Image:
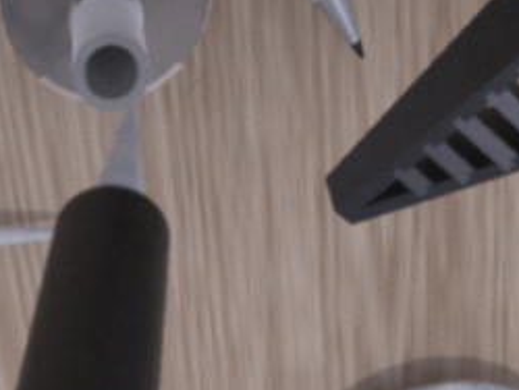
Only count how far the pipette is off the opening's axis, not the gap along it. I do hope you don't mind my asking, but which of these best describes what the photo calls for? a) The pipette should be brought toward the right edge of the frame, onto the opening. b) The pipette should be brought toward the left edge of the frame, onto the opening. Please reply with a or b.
b
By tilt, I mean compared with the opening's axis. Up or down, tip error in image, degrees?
Up 7°
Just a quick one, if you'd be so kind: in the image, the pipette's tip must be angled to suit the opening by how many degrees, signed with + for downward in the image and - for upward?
+7°
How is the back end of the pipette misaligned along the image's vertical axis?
Tilted down
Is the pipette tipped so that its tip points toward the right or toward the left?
Its tip points toward the right.
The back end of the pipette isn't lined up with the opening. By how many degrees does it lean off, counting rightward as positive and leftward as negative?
-5°
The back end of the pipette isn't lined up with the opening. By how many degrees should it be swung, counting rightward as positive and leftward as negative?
+5°
